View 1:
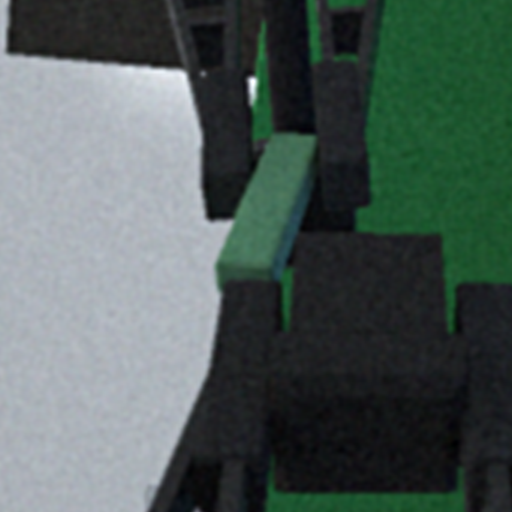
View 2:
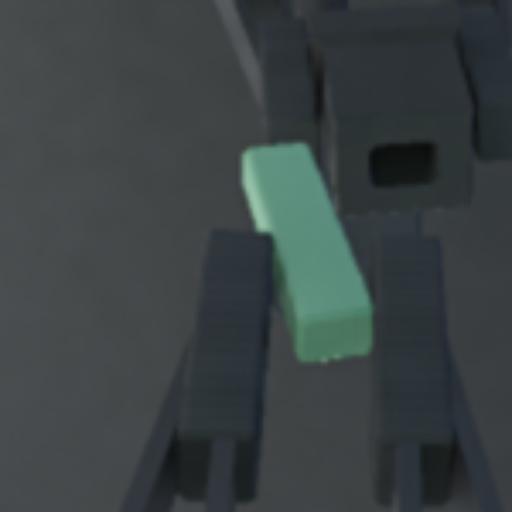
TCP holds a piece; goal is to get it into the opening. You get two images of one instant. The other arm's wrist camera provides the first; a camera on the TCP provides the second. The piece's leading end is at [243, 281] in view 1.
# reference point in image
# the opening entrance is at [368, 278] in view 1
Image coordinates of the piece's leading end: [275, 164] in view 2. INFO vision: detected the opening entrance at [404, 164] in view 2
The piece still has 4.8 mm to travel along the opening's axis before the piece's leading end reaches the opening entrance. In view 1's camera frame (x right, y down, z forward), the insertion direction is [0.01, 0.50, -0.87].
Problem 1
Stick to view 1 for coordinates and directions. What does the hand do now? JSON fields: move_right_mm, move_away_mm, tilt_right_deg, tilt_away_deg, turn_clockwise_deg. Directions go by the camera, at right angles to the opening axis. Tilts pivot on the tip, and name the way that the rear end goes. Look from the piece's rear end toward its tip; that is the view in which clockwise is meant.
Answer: {"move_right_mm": 16.7, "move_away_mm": -6.3, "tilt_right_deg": -9, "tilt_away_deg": -4, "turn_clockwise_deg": -3}
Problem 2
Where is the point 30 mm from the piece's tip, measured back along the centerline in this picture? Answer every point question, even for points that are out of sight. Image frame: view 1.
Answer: [288, 167]
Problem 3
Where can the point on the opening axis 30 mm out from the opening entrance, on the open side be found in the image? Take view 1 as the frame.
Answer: [369, 145]
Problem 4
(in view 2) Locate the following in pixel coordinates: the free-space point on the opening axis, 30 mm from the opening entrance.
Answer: [437, 319]
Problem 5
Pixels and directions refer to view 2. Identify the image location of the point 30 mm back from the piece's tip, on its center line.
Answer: [325, 302]
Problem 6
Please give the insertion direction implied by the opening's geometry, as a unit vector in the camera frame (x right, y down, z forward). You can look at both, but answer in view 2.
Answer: [-0.11, -0.43, 0.89]
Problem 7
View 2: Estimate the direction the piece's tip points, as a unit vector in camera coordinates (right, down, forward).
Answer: [-0.24, -0.34, 0.91]
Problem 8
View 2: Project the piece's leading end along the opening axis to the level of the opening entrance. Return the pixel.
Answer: [274, 142]
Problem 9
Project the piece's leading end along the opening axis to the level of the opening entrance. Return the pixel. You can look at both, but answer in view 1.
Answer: [240, 306]
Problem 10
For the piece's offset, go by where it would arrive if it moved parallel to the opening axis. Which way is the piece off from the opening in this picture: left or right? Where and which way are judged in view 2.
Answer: left
